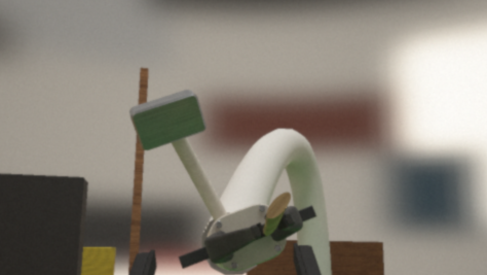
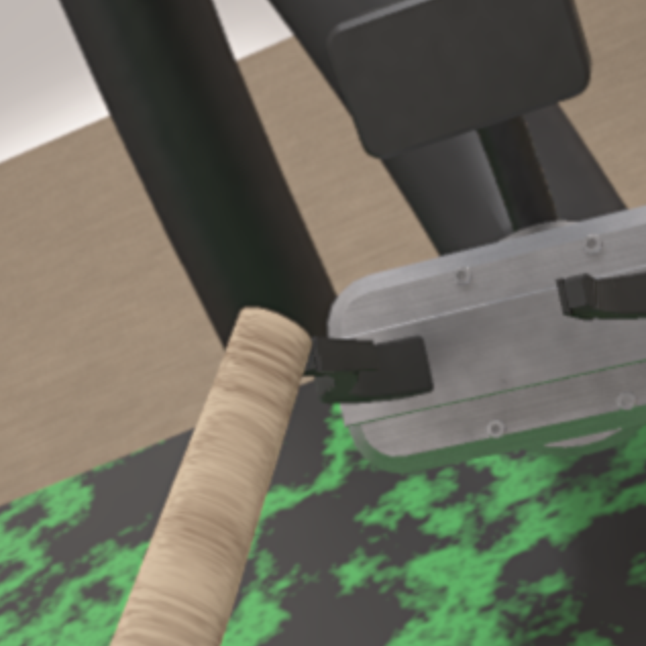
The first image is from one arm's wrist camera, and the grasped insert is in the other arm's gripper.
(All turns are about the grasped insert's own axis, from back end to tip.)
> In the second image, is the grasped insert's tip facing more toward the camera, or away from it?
Away
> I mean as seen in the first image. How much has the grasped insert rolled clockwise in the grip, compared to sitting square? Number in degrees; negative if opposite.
-27
